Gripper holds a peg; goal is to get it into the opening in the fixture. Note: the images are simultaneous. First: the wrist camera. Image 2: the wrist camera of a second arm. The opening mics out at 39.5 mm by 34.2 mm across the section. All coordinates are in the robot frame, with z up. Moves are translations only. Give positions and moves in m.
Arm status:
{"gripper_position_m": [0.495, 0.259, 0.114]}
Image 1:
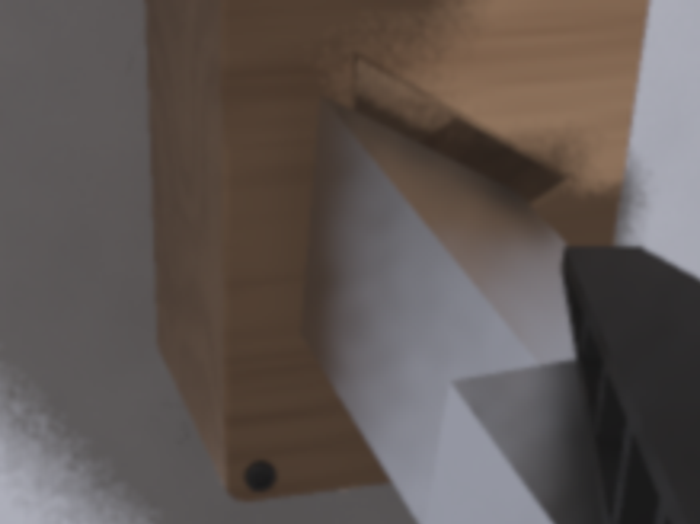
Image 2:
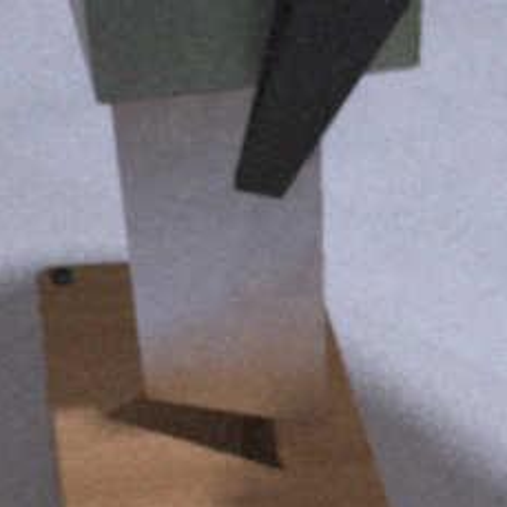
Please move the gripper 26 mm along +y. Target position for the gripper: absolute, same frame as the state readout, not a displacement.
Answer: [0.495, 0.285, 0.114]
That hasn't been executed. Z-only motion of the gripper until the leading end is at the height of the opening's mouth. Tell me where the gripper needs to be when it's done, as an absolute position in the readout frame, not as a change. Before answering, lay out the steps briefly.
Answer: Now at [0.495, 0.259, 0.114]
Move by [0.000, 0.000, -0.003]
x: 0.495 + 0.000 = 0.495
y: 0.259 + 0.000 = 0.259
z: 0.114 - 0.003 = 0.111
Answer: [0.495, 0.259, 0.111]
